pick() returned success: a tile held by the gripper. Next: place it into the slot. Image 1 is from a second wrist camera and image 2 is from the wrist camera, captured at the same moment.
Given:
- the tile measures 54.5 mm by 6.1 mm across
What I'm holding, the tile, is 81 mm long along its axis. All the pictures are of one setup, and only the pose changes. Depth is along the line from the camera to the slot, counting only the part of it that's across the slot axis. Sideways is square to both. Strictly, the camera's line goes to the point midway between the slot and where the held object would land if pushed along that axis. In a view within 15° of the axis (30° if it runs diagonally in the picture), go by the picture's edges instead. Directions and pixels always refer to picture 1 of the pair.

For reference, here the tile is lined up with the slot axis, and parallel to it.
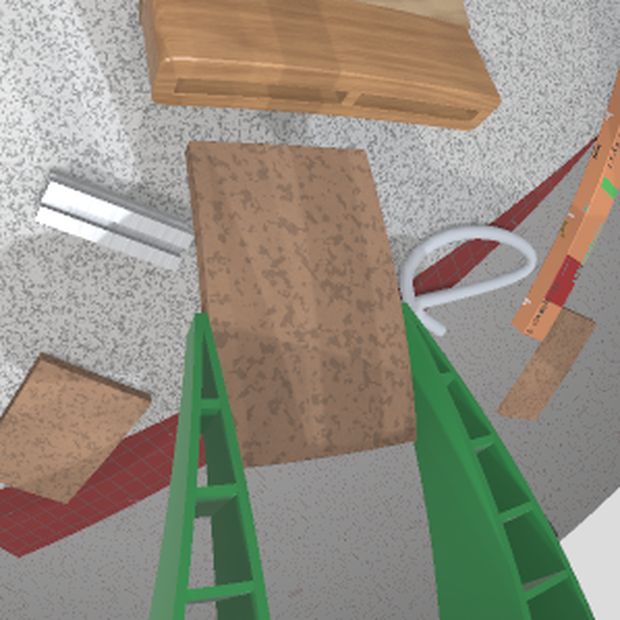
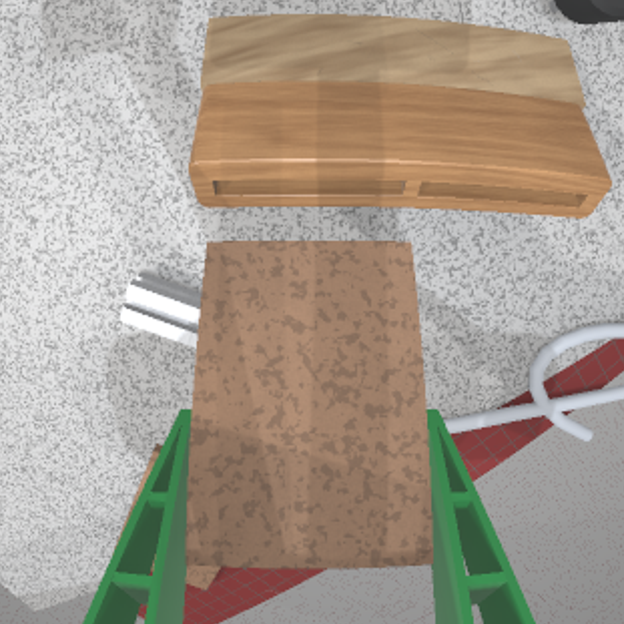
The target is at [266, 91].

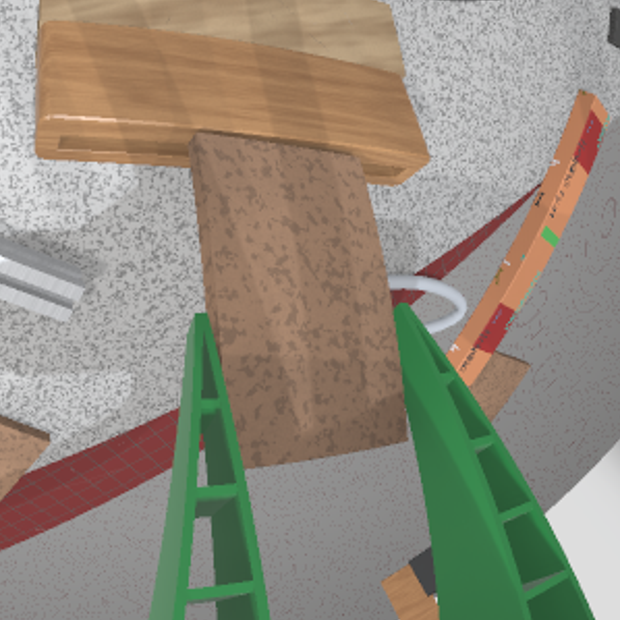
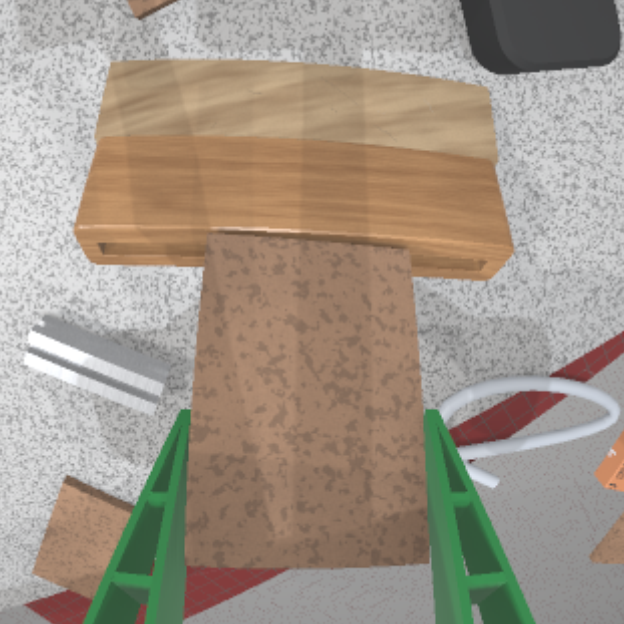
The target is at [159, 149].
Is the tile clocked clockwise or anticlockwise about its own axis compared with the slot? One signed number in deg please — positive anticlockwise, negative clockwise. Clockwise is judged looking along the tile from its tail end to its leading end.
-3.2
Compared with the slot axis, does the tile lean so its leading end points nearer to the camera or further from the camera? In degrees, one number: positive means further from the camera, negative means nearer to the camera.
0.4
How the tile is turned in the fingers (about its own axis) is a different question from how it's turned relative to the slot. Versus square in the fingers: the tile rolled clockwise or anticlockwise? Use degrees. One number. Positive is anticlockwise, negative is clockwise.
-8.9
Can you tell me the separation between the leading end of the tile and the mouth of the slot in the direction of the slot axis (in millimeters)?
3

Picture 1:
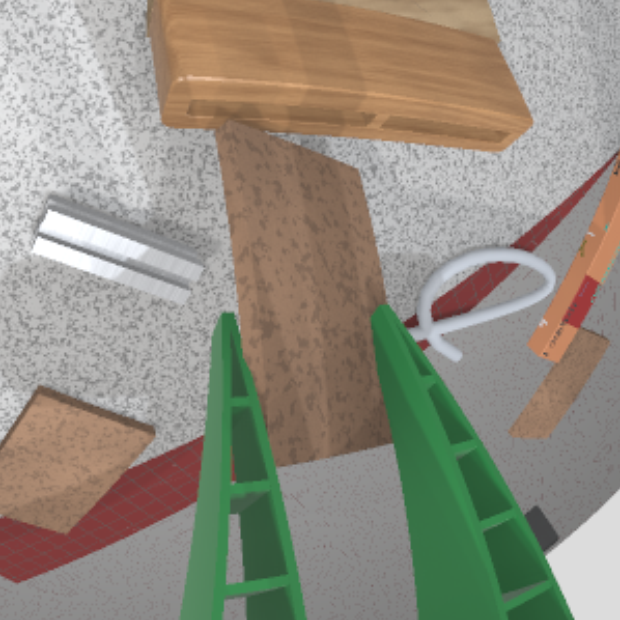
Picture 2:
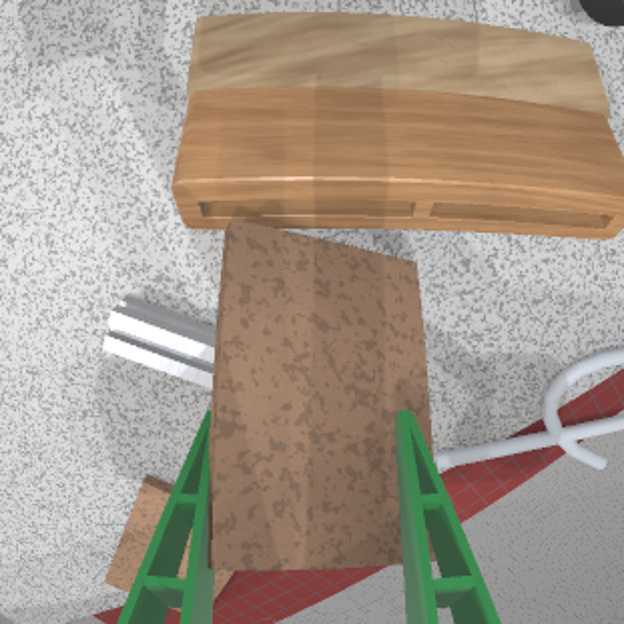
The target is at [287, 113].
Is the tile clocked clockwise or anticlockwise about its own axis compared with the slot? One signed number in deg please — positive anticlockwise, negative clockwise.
-23.1
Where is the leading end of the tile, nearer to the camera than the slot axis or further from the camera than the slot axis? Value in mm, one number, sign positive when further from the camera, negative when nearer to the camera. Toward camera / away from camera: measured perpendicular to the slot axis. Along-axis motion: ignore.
11
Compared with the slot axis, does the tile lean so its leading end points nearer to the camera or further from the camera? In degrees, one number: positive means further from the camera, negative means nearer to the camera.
0.0
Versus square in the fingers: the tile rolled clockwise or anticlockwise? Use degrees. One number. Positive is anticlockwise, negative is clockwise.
-23.1
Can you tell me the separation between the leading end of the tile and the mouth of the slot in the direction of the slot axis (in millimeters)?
5

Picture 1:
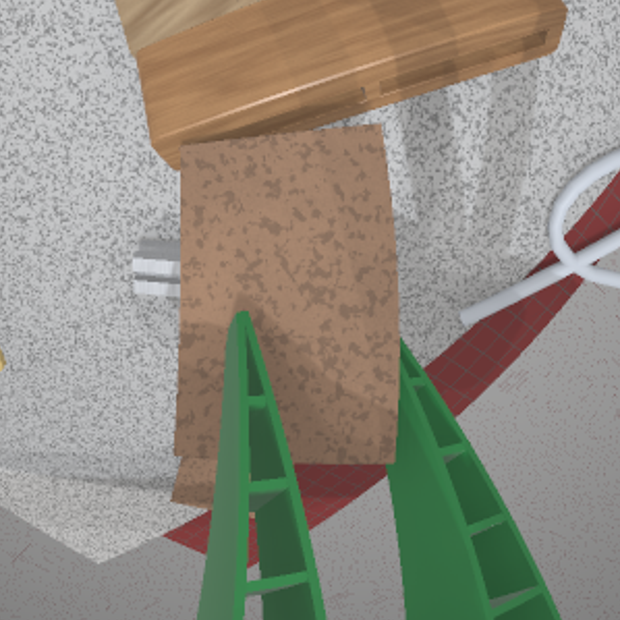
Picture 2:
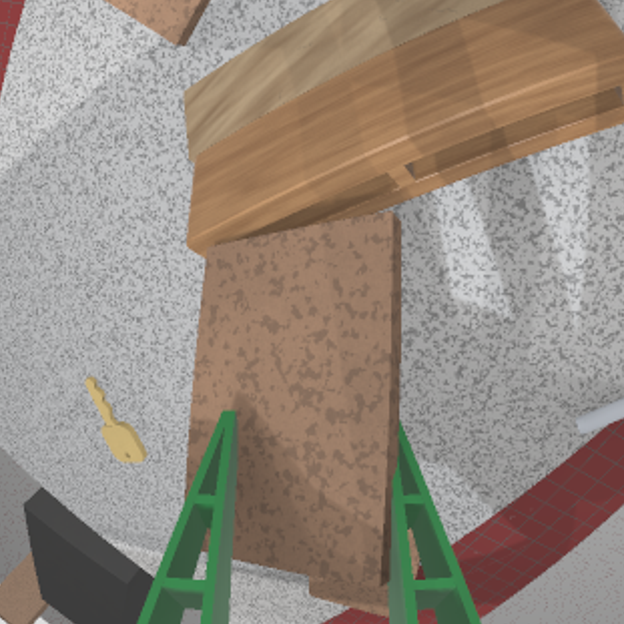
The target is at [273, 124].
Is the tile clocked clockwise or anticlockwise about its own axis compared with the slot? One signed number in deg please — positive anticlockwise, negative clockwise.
-3.8
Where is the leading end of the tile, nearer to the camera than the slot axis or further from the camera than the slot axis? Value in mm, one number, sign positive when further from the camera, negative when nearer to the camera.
-4
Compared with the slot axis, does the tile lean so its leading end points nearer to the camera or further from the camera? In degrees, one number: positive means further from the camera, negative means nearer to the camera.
-7.0
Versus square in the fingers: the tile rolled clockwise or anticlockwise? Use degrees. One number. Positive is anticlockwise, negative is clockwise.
30.2
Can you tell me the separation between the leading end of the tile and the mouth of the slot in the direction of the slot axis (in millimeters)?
7

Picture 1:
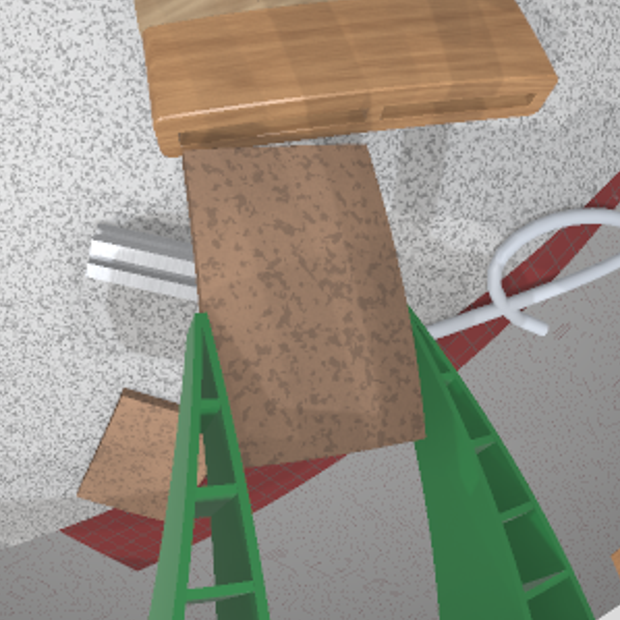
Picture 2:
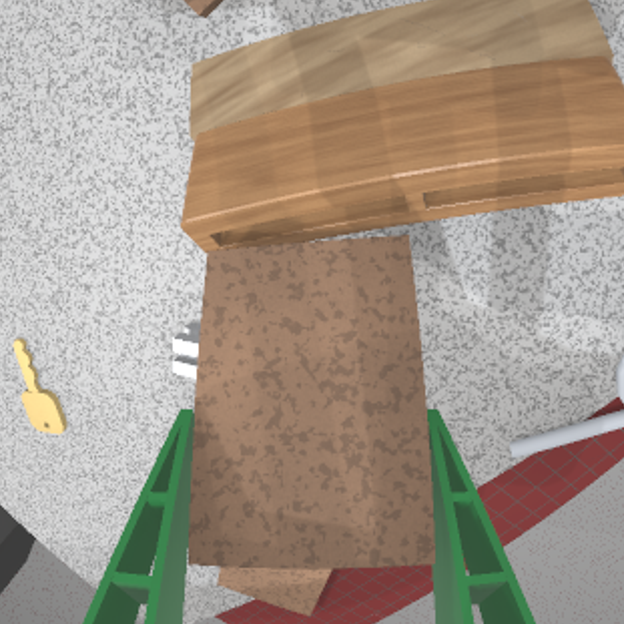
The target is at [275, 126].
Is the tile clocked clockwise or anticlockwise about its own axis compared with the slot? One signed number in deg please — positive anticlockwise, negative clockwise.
-11.2
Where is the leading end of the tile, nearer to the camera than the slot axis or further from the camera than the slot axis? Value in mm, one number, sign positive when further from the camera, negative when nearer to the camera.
3
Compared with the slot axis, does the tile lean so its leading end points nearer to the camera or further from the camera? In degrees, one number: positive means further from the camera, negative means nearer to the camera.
0.8
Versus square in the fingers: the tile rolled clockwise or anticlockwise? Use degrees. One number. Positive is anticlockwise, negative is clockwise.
7.7
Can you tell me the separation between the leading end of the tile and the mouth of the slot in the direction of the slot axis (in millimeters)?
6
